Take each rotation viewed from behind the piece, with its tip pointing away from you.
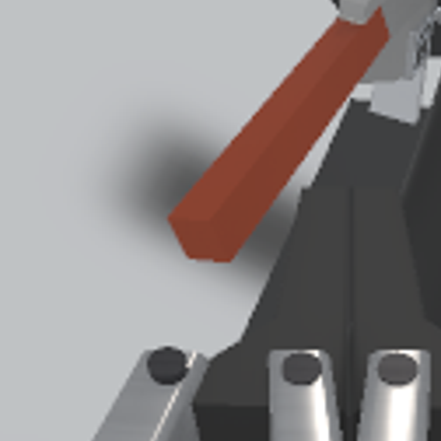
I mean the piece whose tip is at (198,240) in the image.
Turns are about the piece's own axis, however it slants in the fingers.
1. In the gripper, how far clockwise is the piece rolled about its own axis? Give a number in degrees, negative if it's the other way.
+22
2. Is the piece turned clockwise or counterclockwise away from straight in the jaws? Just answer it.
clockwise
